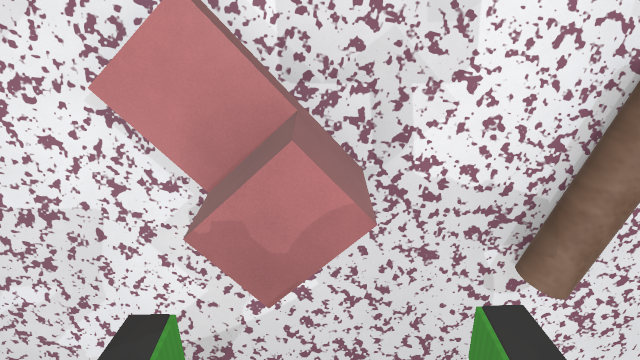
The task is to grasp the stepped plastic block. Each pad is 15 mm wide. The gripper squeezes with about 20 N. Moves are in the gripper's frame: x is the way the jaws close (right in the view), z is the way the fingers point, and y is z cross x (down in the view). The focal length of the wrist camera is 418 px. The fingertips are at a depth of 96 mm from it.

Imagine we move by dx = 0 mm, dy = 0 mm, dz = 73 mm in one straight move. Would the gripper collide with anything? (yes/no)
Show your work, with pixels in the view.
Path of the gripper's tip: (326, 335) to (322, 196)
Height above the table: 115 mm to 42 mm
After 61 mm, a finger hits the stepped plastic block at (226, 199).
Answer: yes
